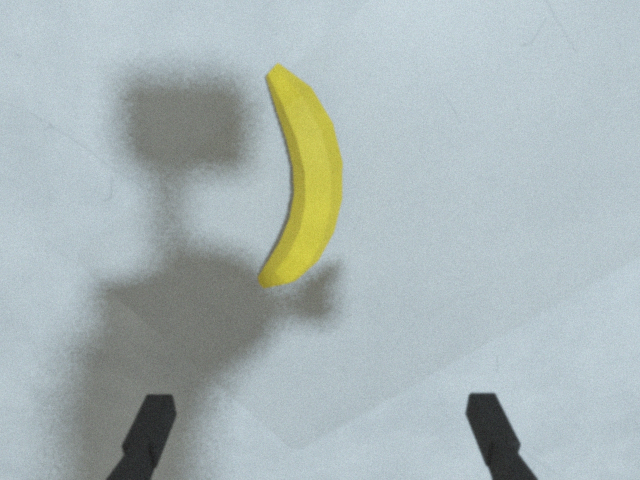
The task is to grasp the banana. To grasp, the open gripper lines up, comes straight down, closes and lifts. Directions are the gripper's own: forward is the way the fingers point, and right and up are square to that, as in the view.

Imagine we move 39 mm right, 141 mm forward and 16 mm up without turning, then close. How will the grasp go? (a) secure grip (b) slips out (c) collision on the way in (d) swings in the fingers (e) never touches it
c
